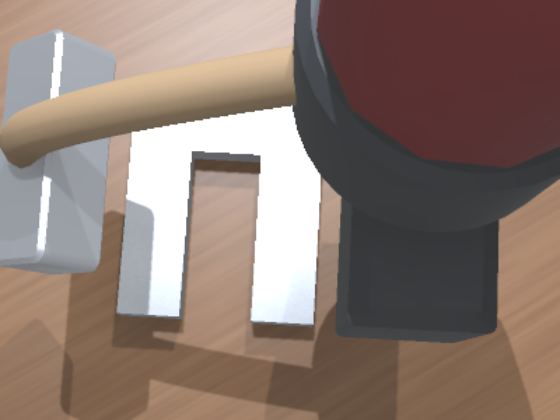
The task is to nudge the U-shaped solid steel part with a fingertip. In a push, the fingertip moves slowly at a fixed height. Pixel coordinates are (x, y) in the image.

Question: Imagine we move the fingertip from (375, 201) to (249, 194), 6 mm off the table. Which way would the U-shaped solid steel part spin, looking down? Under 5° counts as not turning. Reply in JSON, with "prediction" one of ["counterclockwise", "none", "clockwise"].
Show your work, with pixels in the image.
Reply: In the image, it goes mostly left.
The center of mass is at (224, 196).
The push's line passes through the center of mass.
Pushing left, through the center of mass, slides it with almost no turn.
Answer: {"prediction": "none"}
